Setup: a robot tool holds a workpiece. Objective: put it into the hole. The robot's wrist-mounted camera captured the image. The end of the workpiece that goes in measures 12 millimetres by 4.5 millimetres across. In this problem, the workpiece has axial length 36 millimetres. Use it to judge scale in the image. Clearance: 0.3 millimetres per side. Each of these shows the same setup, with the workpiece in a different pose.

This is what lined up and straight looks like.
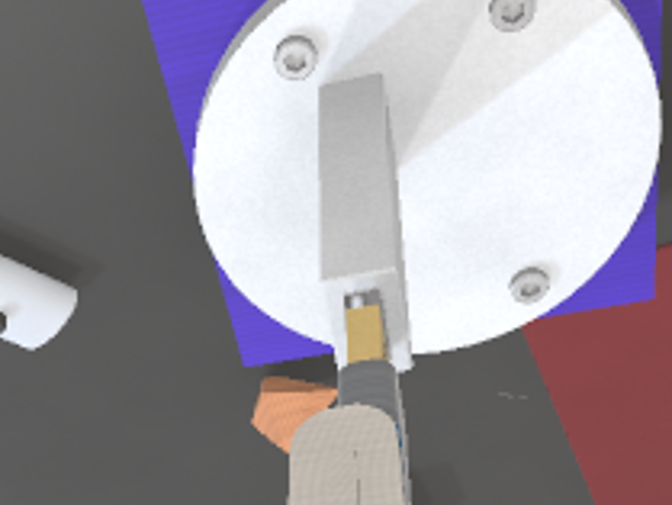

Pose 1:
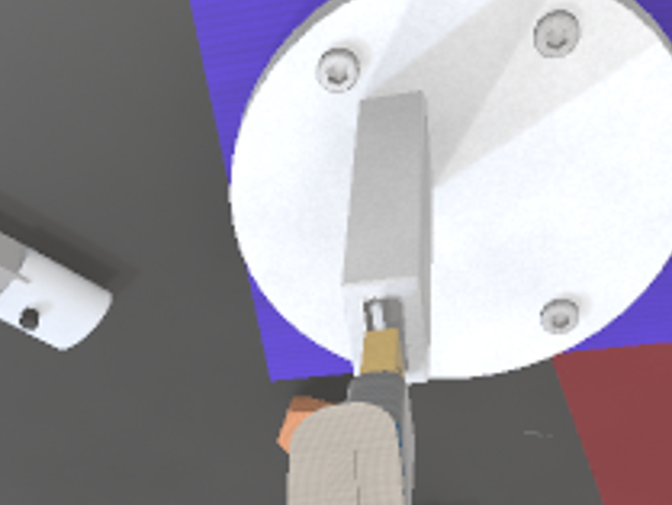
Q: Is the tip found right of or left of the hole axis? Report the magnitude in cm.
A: 0.0 cm
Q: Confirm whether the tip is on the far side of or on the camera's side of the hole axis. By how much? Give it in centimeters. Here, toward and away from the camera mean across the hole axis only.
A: 0.3 cm to the far side
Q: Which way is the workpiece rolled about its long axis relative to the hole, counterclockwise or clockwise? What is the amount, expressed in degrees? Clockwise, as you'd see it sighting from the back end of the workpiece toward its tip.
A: 2 degrees counterclockwise
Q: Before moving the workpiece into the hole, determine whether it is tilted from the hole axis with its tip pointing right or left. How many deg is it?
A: 1 degree right
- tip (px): (386, 366)
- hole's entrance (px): (386, 336)
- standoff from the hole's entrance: 0.2 cm

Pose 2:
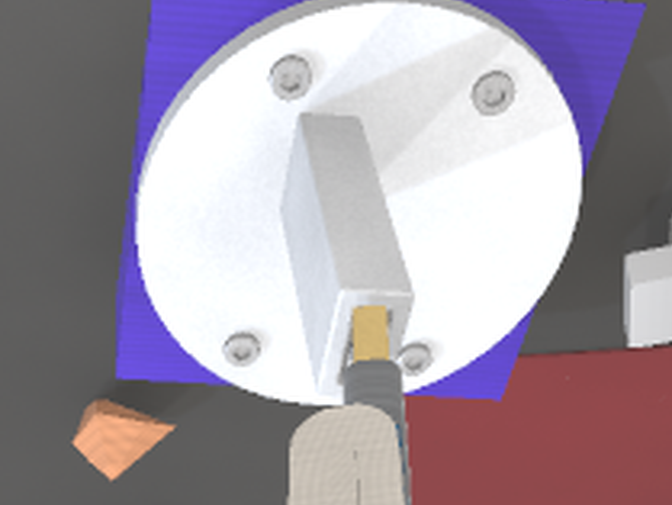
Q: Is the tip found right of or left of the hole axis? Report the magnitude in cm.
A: 0.1 cm right
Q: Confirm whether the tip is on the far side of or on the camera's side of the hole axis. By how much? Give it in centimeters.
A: 0.2 cm to the camera's side
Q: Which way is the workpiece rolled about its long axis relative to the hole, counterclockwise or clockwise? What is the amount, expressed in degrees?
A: 12 degrees counterclockwise
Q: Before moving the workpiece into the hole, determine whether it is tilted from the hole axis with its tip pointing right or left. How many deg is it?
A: 7 degrees right
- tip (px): (368, 340)
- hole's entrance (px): (364, 347)
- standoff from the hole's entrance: 0.1 cm

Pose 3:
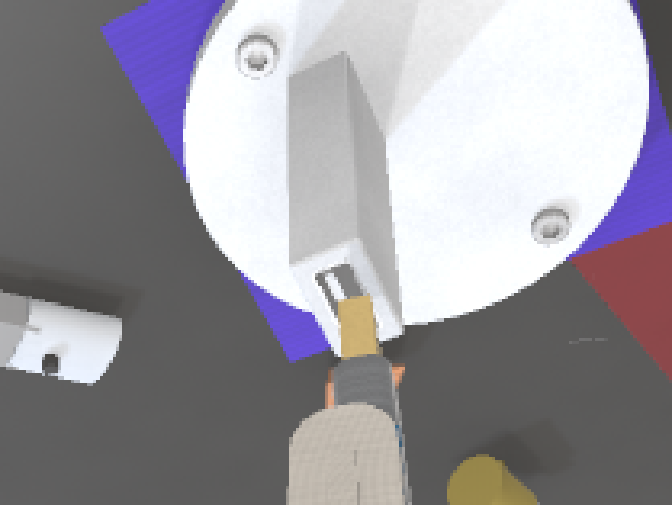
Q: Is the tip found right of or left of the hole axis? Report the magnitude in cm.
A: 0.1 cm right
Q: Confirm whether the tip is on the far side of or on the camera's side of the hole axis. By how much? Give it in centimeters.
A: 0.0 cm
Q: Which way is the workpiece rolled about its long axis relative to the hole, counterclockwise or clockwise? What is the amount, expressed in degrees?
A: 13 degrees clockwise
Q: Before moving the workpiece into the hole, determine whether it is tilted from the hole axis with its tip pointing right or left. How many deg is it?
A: 1 degree left
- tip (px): (359, 329)
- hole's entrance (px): (347, 301)
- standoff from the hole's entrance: 0.7 cm
